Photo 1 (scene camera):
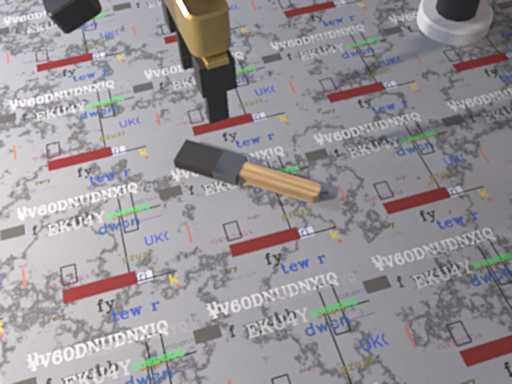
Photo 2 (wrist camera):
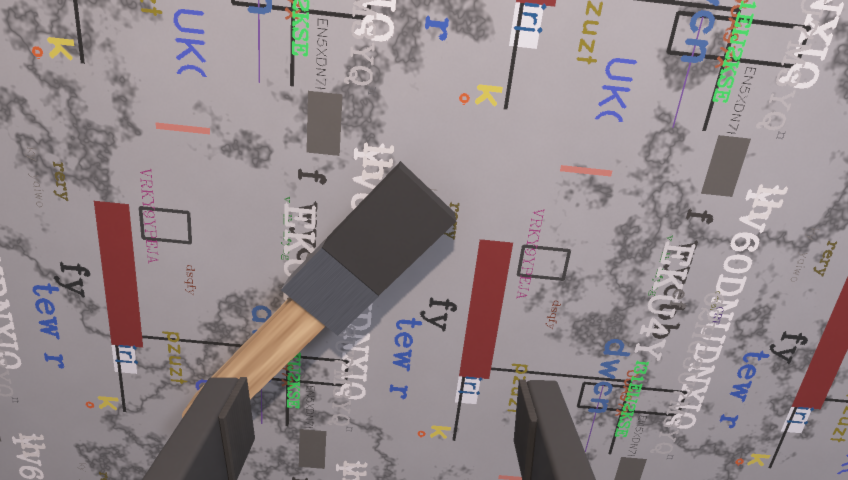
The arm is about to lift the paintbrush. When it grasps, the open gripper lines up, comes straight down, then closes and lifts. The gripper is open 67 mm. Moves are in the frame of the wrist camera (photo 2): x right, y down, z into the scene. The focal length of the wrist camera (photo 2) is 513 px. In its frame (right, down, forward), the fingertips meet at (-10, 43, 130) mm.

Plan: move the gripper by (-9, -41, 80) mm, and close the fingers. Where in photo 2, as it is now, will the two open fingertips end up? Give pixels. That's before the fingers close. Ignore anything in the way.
(294, 243) and (457, 245)

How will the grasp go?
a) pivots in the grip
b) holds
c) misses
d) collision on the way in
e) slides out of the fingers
b

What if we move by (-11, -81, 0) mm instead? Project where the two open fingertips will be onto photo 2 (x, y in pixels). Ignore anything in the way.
(208, 87) and (472, 89)

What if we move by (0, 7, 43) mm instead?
(294, 388) and (493, 390)

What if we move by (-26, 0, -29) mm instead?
(74, 454) and (412, 458)
